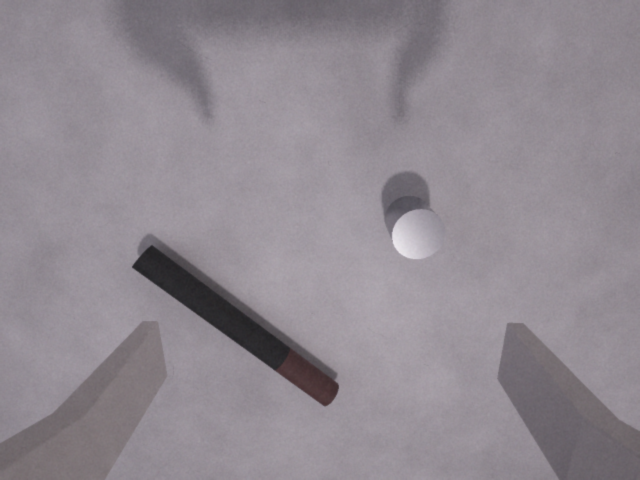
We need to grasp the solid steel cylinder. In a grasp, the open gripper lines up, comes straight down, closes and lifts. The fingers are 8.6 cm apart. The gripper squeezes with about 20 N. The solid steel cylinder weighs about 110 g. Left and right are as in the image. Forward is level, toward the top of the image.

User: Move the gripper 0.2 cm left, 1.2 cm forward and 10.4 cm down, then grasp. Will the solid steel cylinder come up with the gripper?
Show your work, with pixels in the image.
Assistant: Open fingertips: (240, 203) and (413, 202)
Their height above the table: 1.6 cm
Way in: a finger hits the solid steel cylinder at (424, 225).
Answer: No.
